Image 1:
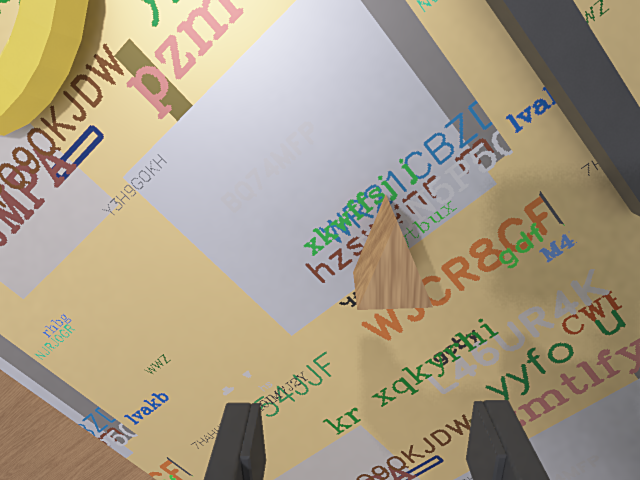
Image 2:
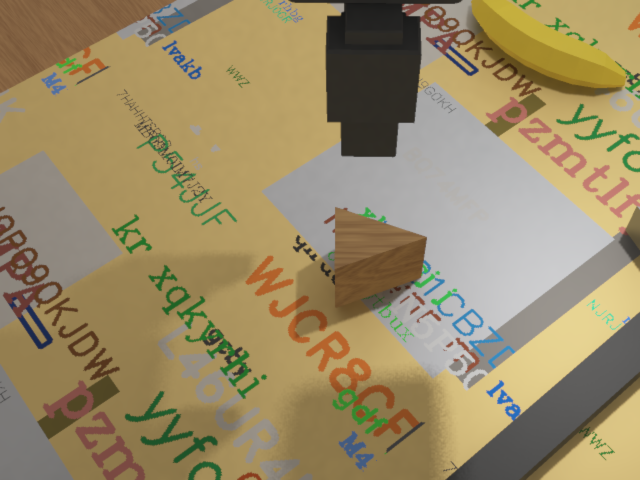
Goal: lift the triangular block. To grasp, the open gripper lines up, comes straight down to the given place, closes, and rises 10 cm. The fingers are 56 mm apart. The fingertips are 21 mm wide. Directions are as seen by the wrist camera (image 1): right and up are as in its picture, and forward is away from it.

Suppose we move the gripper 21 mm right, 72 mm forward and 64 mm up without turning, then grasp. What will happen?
It's held firmly, and lifts cleanly.
